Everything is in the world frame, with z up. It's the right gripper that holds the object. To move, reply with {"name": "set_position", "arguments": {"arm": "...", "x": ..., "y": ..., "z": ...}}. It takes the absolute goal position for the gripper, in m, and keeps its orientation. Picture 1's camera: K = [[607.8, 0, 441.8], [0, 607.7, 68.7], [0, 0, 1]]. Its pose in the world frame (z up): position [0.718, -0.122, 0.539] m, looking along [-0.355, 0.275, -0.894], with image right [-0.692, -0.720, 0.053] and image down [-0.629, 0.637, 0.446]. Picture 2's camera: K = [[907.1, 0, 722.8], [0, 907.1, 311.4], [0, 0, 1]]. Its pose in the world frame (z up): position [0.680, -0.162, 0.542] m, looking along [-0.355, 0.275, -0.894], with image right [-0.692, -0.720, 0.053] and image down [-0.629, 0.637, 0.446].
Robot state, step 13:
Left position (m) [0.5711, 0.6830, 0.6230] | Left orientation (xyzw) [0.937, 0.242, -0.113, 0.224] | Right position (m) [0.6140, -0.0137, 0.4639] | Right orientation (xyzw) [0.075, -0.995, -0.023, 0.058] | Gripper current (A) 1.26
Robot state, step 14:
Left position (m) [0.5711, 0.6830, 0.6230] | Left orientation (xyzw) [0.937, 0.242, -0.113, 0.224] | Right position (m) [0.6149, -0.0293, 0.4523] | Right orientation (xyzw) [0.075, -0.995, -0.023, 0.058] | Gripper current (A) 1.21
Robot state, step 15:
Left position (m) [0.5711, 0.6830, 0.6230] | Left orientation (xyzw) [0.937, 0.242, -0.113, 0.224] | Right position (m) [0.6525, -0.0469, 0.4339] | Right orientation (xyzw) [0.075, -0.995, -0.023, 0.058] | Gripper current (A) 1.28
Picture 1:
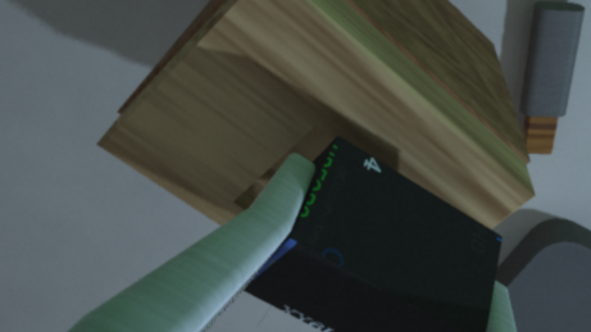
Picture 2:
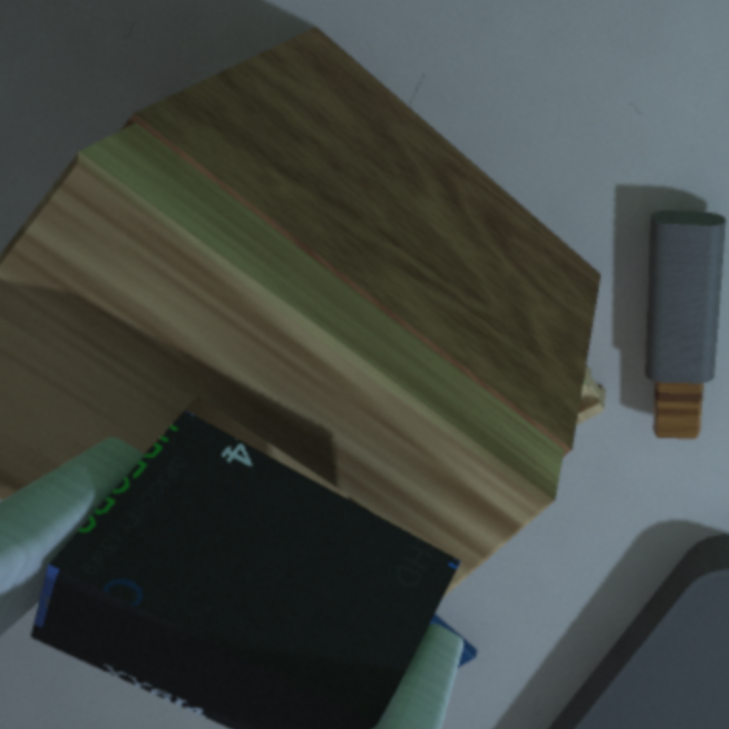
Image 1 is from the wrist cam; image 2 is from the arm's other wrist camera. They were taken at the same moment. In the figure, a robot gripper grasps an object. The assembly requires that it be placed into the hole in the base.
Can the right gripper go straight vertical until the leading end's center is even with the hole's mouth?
{"name": "set_position", "arguments": {"arm": "right", "x": 0.6525, "y": -0.0469, "z": 0.4215}}
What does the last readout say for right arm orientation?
[0.075, -0.995, -0.023, 0.058]
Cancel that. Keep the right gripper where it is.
{"name": "set_position", "arguments": {"arm": "right", "x": 0.6525, "y": -0.0469, "z": 0.4339}}
